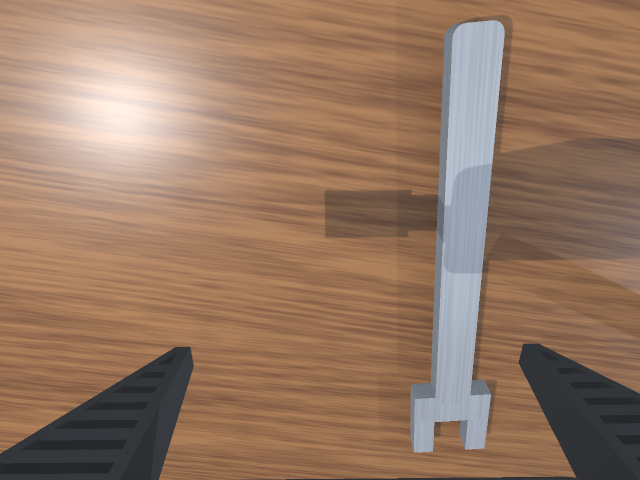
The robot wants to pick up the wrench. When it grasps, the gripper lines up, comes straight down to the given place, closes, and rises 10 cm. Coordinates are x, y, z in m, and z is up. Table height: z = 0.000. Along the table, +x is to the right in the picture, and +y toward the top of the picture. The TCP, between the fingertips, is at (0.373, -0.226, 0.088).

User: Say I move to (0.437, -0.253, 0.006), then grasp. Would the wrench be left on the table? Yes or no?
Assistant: No

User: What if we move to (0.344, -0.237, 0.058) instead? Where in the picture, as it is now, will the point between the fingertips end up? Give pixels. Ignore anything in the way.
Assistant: (272, 325)

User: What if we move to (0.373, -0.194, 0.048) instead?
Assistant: (350, 210)
